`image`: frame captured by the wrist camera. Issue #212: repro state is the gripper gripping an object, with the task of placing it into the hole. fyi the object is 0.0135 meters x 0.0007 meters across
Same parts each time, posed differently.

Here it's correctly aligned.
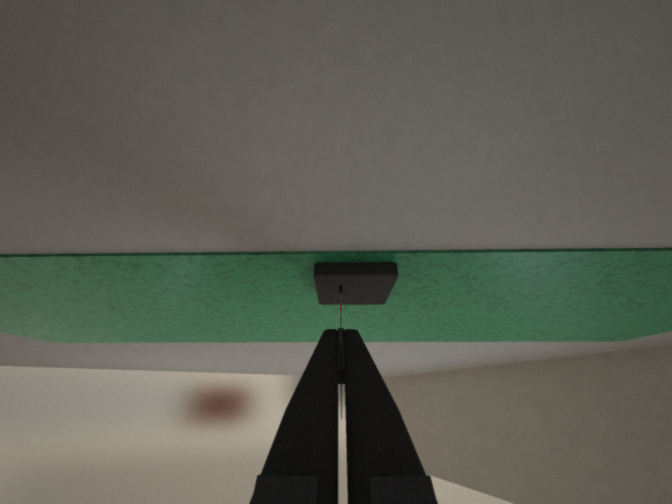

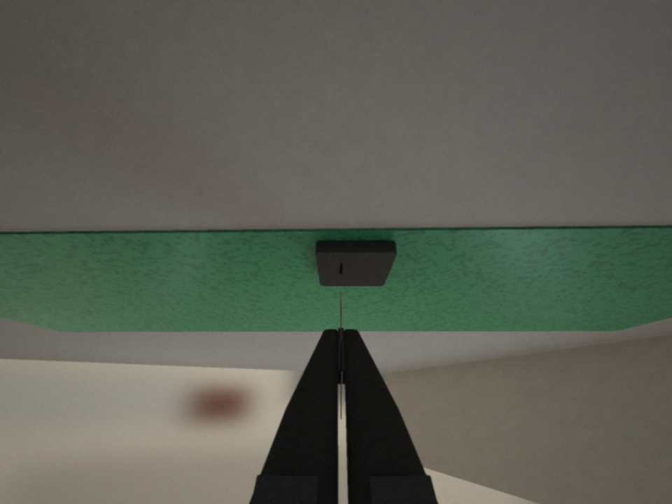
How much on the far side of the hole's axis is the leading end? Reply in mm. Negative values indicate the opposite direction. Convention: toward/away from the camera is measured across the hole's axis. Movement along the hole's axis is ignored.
0.2

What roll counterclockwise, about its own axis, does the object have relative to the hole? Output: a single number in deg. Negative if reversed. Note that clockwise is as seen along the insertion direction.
0

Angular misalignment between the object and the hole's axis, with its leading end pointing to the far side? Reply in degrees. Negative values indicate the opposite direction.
0
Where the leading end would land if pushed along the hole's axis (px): [340, 269]

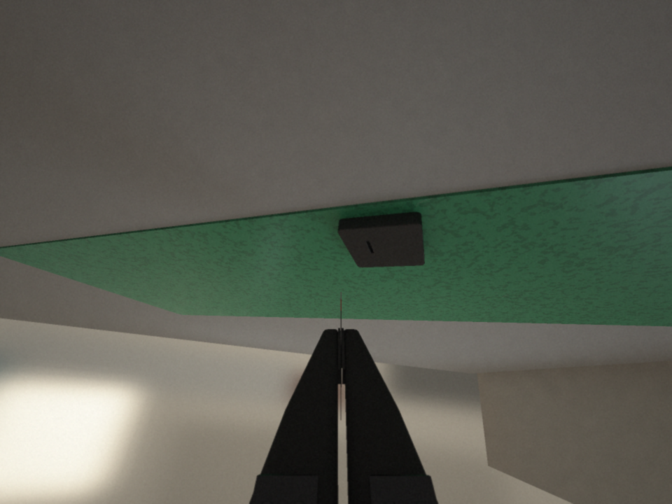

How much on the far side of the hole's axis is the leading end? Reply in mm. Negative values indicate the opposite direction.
5.9

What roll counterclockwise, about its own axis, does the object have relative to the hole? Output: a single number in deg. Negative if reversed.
-17

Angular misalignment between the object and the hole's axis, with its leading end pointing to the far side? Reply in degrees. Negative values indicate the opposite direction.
-3
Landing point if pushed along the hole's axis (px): [345, 250]

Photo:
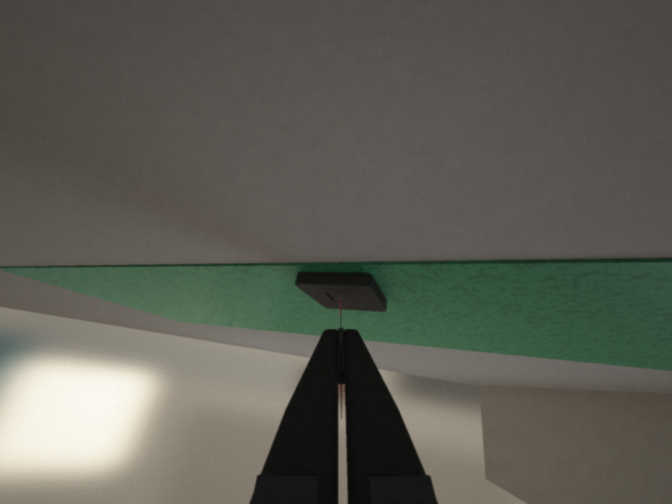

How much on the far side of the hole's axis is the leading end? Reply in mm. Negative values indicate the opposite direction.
-9.8

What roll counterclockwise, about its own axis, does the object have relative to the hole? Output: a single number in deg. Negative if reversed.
-19

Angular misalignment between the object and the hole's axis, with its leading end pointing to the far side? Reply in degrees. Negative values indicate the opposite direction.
3
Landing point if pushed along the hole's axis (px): [340, 293]

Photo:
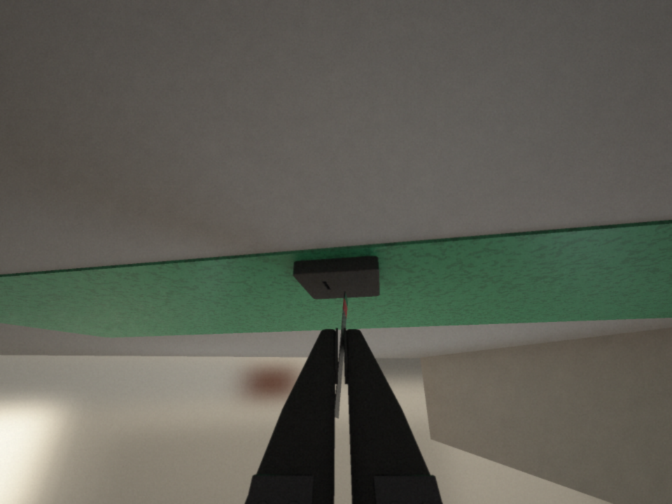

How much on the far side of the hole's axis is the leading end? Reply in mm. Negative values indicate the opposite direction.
4.6

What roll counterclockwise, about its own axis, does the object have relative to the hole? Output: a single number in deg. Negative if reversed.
0

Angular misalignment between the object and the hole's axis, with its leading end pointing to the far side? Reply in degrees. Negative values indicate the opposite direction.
9
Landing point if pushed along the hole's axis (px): [345, 288]

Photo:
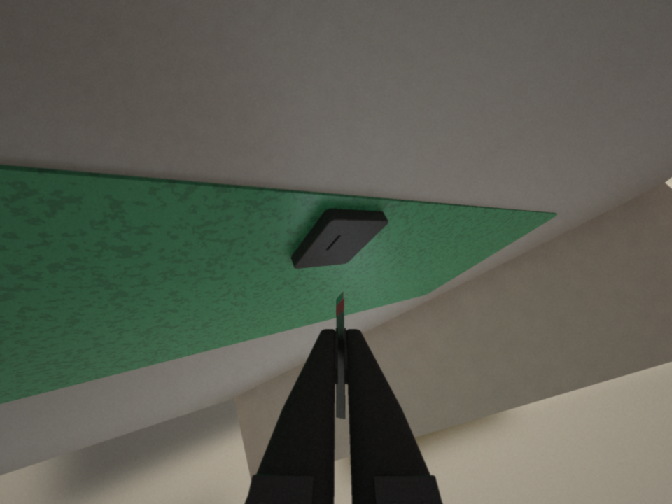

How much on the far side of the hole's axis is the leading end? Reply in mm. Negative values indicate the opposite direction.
9.1

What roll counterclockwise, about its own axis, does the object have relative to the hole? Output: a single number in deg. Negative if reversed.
16

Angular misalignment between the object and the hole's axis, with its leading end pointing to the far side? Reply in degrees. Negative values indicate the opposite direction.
6
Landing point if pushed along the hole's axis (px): [323, 254]

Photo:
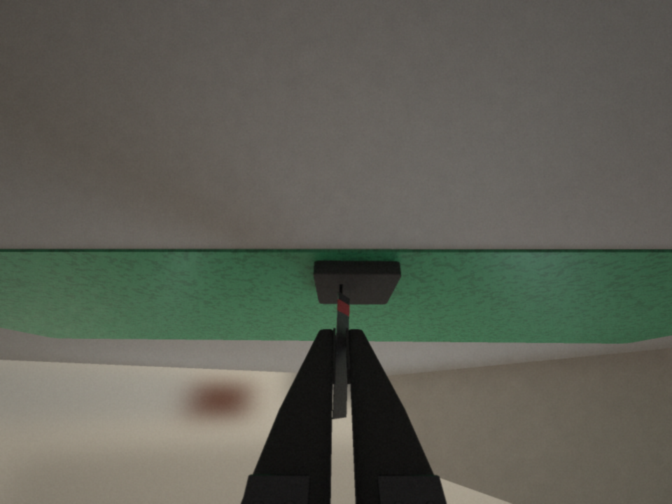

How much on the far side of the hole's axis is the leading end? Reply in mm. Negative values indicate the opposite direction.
3.8

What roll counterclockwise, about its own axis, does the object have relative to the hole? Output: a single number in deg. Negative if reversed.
27

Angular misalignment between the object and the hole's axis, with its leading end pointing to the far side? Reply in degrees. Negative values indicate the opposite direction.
-1
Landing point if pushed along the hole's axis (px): [344, 291]

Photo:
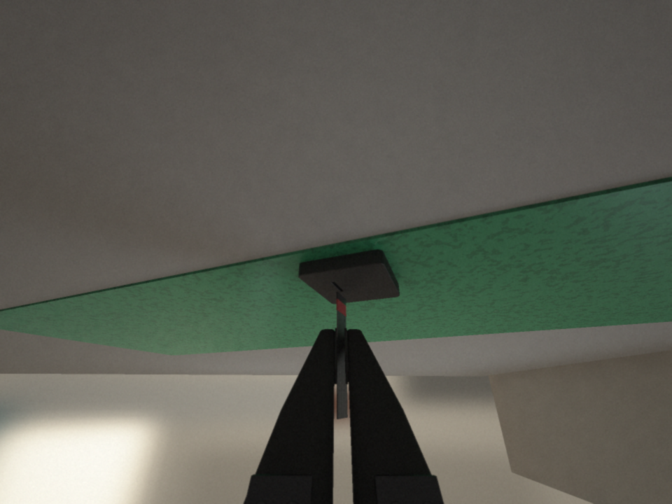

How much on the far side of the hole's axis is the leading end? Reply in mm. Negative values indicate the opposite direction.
7.8

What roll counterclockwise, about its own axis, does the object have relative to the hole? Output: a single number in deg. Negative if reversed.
0

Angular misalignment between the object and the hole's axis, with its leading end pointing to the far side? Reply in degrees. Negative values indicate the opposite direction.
0
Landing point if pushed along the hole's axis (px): [341, 292]
